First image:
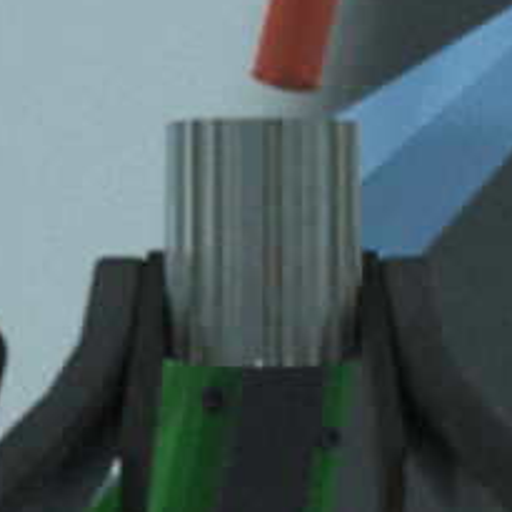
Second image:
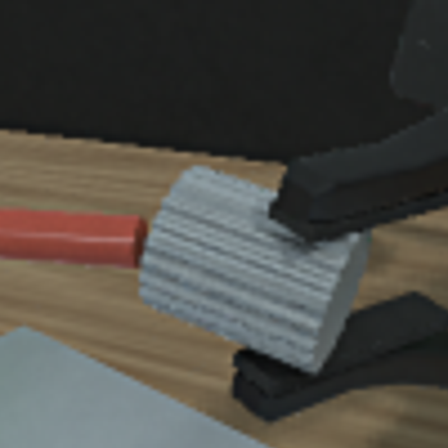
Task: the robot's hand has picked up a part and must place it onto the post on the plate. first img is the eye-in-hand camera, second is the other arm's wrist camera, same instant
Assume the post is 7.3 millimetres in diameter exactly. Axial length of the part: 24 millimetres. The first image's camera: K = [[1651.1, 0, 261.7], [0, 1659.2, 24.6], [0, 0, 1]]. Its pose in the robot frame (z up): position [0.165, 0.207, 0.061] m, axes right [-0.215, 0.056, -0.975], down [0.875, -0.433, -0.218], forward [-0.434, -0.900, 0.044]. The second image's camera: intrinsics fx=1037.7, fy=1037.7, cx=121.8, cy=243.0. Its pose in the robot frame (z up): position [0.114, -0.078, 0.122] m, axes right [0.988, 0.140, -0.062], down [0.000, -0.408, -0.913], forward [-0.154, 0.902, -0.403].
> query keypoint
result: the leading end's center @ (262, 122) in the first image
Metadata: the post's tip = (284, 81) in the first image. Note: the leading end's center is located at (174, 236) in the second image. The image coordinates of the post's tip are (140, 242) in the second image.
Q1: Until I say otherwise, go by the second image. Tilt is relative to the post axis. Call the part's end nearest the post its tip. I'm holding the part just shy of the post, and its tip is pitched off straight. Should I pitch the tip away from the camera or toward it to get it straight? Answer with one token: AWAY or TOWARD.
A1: TOWARD
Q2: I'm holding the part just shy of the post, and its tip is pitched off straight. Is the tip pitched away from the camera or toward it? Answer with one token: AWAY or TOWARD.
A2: AWAY
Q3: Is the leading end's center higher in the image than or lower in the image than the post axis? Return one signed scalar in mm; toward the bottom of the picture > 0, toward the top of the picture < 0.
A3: -1.2
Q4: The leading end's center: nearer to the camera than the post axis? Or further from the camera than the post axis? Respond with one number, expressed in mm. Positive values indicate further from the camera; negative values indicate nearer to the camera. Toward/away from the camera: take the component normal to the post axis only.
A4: -0.5
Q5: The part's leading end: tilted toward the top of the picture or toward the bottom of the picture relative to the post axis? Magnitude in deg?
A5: up, 16°
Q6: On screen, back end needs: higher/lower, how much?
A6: Higher, 16°
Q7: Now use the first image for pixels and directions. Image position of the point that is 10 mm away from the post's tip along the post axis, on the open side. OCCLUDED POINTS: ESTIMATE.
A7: (263, 174)
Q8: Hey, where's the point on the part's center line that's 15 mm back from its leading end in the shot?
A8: (262, 269)
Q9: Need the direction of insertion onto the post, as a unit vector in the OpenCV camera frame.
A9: [0.22, -0.93, 0.28]
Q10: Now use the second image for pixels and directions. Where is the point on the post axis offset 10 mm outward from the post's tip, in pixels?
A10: (212, 247)
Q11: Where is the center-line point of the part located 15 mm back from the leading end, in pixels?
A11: (277, 275)
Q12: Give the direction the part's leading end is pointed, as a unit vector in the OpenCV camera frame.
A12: [-0.87, -0.34, 0.36]
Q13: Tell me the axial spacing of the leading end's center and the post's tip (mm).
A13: 4.8 mm
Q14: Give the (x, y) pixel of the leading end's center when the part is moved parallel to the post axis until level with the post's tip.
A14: (140, 233)
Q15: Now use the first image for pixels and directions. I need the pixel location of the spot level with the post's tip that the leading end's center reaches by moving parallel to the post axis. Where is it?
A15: (272, 78)
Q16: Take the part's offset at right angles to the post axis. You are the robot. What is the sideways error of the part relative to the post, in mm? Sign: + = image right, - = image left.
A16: -1.3 mm
